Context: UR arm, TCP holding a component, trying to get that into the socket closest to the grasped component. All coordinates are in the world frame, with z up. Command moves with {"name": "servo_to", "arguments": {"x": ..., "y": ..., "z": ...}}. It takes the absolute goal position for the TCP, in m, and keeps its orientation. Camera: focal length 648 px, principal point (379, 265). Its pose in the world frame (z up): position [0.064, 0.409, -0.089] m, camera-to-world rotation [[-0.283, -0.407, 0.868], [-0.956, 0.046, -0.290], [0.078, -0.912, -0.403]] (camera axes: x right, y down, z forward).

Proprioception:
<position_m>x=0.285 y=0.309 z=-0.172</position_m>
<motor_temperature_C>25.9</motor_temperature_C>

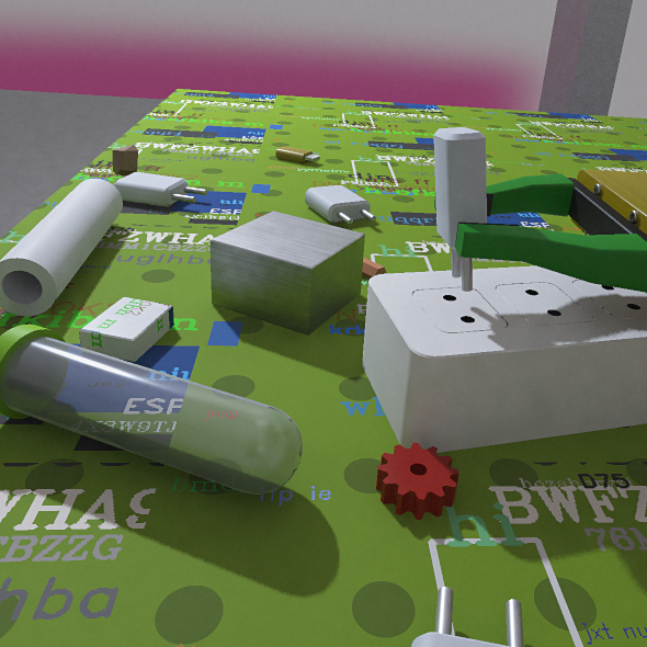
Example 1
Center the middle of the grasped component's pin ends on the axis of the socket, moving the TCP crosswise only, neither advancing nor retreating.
{"name": "servo_to", "arguments": {"x": 0.284, "y": 0.309, "z": -0.172}}

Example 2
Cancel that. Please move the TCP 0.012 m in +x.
{"name": "servo_to", "arguments": {"x": 0.297, "y": 0.309, "z": -0.172}}
